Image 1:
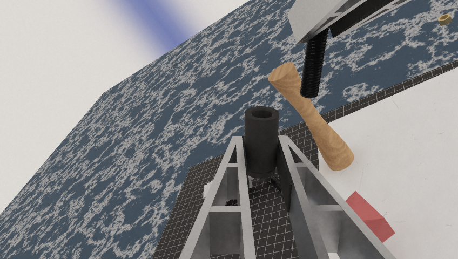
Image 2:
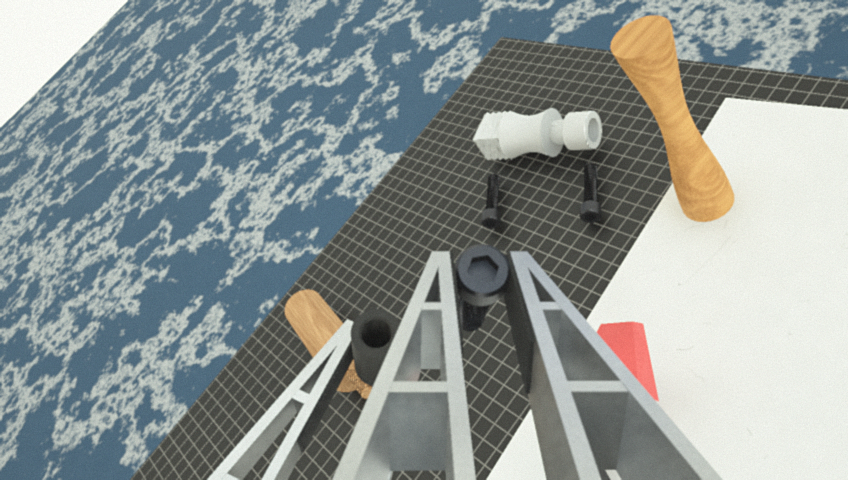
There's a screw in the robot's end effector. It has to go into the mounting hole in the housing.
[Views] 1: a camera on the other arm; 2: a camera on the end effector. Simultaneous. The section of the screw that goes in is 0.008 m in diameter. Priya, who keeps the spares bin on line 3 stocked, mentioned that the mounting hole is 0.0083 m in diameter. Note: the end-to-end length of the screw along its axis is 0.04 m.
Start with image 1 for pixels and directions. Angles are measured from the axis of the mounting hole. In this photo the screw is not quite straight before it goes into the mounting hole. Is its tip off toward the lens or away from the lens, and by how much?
Away from the lens, 6°
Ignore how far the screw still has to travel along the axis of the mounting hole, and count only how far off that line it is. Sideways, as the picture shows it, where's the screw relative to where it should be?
Too far right
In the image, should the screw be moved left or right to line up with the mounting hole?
Left
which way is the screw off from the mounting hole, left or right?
right
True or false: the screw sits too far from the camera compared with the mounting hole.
True
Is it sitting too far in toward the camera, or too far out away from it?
Too far out away from it
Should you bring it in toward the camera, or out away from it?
In toward the camera
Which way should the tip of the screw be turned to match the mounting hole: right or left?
Right
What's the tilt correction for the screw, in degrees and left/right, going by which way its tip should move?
2° right
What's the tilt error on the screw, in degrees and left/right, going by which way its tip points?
2° left
